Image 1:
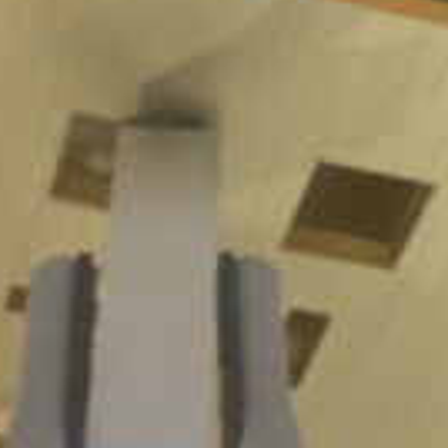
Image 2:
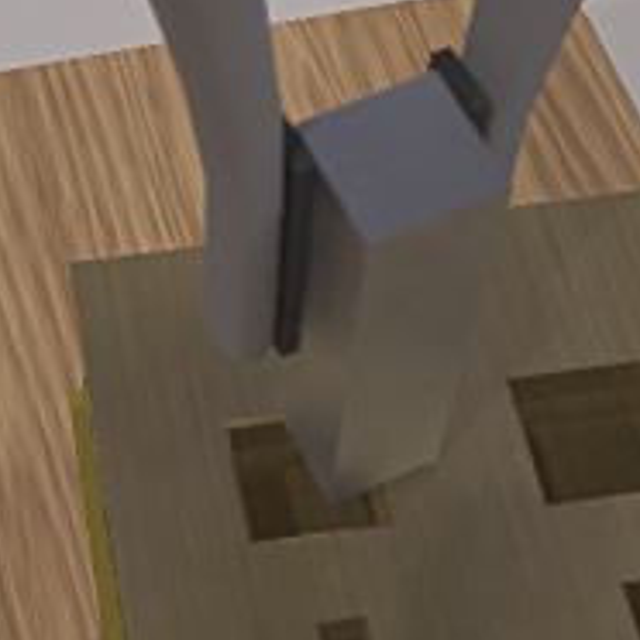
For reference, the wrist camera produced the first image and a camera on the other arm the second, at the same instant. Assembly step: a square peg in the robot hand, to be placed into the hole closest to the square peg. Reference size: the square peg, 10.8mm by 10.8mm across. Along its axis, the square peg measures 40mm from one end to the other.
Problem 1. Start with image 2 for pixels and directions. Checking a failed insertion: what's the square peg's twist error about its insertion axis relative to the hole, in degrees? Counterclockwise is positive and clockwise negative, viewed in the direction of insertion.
15°

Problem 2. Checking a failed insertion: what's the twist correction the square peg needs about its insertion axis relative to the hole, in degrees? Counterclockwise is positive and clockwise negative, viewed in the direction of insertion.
-15°

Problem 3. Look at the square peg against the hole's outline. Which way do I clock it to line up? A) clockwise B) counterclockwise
A

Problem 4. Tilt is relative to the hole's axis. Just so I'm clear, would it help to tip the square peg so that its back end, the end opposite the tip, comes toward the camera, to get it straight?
No

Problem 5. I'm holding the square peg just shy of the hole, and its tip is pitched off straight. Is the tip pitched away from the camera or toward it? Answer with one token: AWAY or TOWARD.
AWAY

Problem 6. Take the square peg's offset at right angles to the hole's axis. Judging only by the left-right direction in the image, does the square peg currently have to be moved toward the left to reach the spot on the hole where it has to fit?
Yes

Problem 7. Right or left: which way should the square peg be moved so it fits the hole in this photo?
left

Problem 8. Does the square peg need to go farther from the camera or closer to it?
Closer to the camera, by 4.2 mm.
